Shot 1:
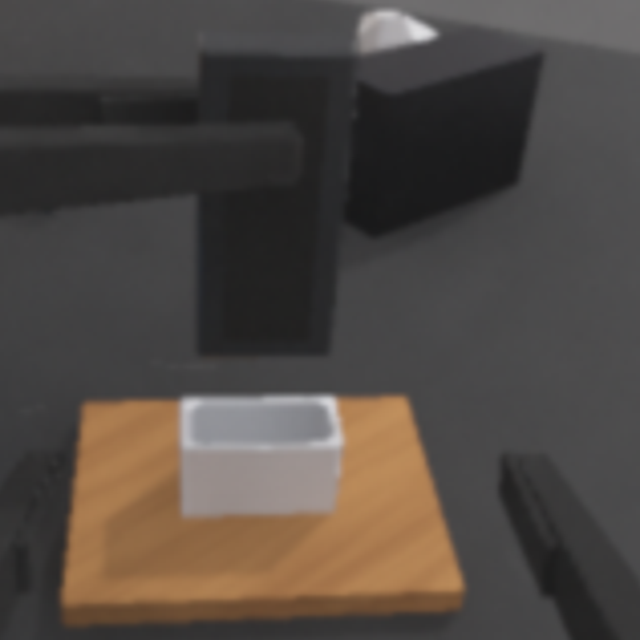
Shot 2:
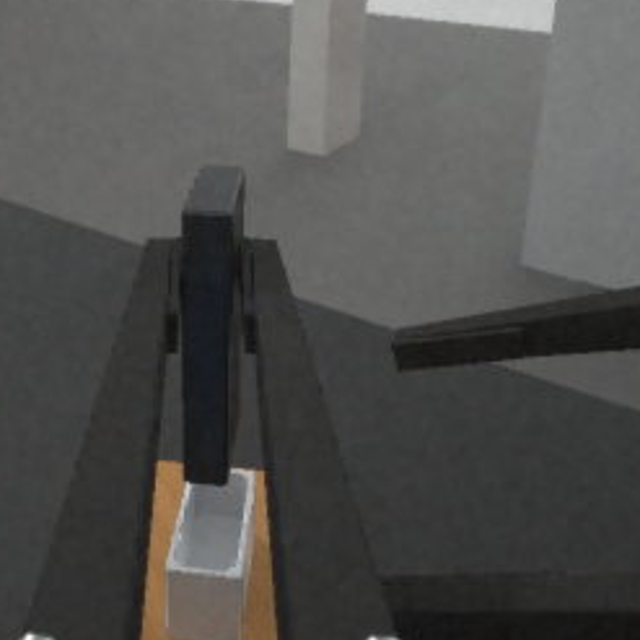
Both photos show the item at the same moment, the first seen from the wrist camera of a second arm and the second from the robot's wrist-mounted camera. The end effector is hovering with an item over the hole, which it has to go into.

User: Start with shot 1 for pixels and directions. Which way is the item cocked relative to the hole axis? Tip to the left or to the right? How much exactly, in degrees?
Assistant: 0 degrees

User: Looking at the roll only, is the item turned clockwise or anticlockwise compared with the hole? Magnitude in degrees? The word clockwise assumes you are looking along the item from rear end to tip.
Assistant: 0 degrees

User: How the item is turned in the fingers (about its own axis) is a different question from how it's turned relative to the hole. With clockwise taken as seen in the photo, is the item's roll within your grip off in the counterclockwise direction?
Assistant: No

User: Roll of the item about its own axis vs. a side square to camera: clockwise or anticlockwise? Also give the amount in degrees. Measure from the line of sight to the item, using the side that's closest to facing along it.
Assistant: anticlockwise, 6 degrees
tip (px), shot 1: [263, 345]
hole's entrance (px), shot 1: [259, 421]
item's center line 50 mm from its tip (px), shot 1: [272, 151]
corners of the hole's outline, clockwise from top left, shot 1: [187, 402], [326, 400], [335, 440], [188, 443]
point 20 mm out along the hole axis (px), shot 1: [263, 356]
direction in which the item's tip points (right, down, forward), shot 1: [-0.06, 0.83, 0.56]
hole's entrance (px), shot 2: [213, 516]
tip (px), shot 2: [212, 445]
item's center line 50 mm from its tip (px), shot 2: [214, 276]
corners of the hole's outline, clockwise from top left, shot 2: [195, 468], [249, 474], [235, 571], [173, 564]
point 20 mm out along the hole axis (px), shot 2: [214, 455]
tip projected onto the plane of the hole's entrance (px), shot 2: [212, 516]
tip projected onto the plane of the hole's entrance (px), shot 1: [259, 420]
